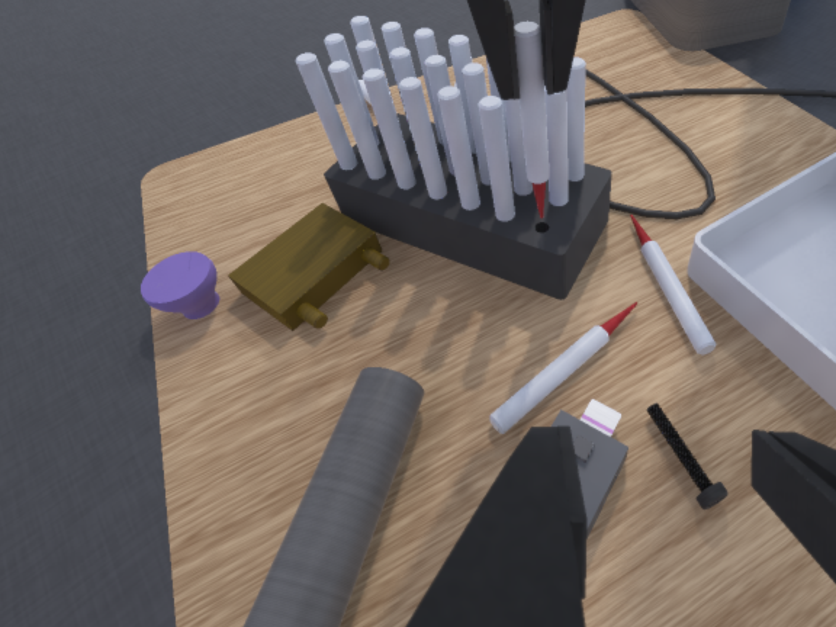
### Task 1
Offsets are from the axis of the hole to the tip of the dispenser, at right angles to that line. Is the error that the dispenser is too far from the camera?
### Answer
No
